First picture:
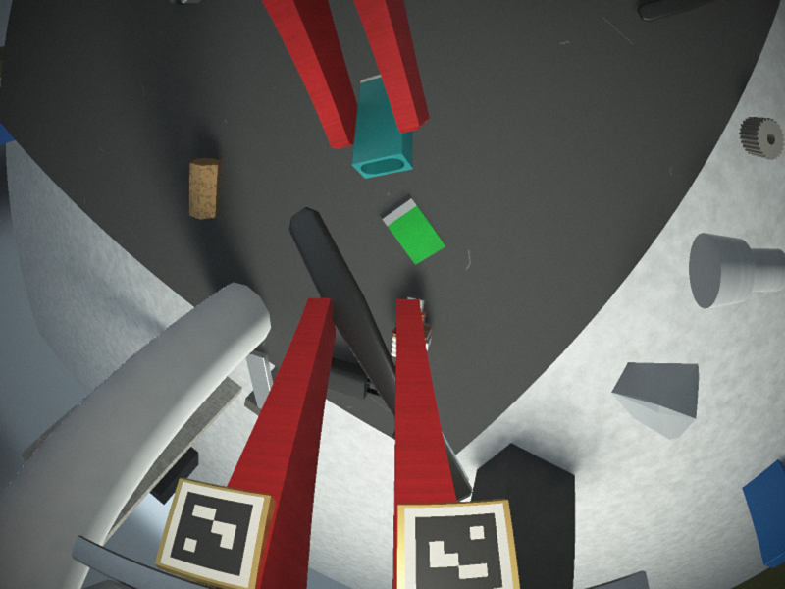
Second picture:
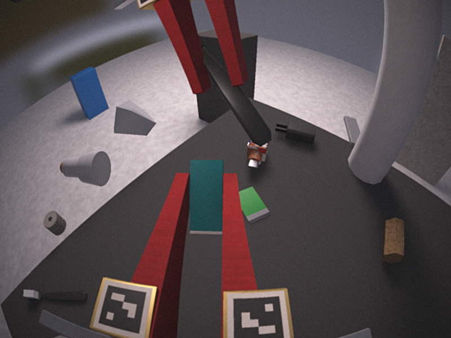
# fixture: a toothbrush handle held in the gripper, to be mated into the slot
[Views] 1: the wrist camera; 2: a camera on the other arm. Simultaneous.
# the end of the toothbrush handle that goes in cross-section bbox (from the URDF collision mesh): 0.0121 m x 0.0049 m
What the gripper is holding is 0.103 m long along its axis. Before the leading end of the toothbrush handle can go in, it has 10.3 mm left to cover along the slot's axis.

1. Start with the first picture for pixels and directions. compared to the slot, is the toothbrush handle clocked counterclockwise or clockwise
clockwise

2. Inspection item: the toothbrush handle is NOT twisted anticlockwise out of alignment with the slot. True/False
True

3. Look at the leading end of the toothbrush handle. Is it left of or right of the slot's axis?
Left

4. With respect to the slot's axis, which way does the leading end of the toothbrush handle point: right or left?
Left

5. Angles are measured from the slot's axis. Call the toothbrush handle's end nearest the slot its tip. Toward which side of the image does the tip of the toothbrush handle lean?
Left

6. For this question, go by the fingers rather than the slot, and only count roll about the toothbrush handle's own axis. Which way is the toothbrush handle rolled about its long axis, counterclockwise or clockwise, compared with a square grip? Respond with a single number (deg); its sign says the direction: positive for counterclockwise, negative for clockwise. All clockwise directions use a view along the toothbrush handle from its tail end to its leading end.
+17

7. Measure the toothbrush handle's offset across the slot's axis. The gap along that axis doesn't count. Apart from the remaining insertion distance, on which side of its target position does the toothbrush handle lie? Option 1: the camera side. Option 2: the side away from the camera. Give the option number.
2

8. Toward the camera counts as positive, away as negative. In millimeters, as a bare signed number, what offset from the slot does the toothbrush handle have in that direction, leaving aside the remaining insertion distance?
-18.7

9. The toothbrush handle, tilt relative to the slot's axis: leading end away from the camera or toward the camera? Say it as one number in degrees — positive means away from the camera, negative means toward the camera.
+17

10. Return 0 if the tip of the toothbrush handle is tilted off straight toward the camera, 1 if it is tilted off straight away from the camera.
1

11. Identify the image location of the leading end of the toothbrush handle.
(300, 213)

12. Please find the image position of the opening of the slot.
(382, 166)

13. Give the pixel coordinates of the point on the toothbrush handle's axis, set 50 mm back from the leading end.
(364, 339)

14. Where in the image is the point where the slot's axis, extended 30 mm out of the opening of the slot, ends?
(378, 257)

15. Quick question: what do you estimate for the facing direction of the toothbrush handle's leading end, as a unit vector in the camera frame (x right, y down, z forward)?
[-0.48, -0.81, 0.34]

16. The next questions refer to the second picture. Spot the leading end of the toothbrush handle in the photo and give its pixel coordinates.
(266, 143)

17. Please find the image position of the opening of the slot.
(207, 161)

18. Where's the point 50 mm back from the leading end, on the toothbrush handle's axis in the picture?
(219, 75)

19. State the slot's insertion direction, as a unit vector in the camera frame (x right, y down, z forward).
[-0.01, 1.00, -0.08]

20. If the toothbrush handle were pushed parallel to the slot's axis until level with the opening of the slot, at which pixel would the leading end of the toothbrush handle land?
(266, 162)

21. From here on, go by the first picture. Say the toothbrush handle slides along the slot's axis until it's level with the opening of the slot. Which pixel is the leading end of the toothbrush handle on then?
(303, 187)

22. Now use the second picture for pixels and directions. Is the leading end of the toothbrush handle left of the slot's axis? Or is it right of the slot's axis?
Right
